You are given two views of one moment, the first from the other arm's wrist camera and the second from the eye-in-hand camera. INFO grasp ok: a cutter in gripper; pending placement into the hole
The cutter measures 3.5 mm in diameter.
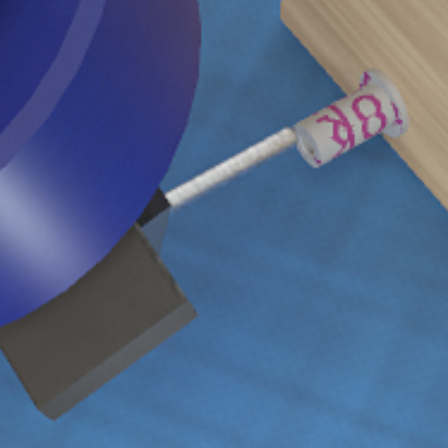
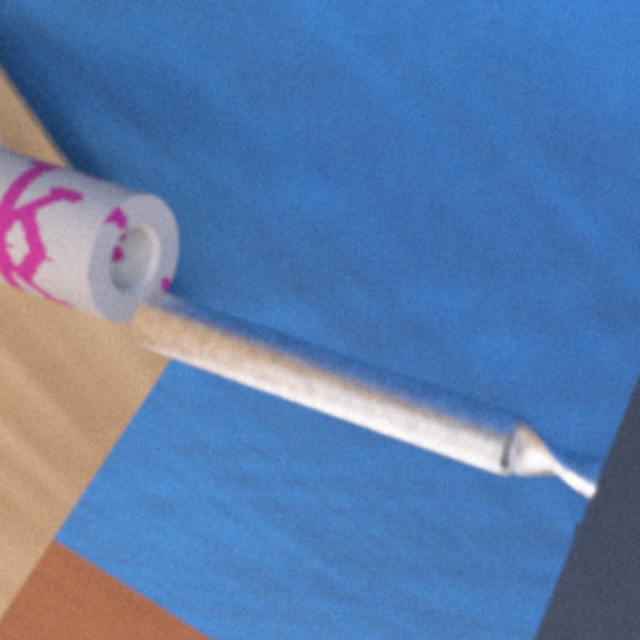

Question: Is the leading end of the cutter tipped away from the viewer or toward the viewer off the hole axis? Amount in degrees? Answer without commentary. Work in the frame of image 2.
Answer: 0.3° away
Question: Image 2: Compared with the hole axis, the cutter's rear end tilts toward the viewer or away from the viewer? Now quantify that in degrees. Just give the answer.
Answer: 0.3° toward
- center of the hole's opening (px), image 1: (306, 145)
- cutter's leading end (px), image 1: (292, 135)
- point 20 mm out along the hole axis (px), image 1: (202, 202)
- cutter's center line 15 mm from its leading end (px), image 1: (214, 178)
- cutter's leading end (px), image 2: (147, 317)
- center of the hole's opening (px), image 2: (135, 259)
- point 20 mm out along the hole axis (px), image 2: (434, 359)
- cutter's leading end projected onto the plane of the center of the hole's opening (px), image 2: (119, 308)
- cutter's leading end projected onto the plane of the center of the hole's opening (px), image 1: (302, 130)
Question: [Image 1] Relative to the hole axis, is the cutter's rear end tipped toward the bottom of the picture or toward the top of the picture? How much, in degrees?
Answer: 0.1° up
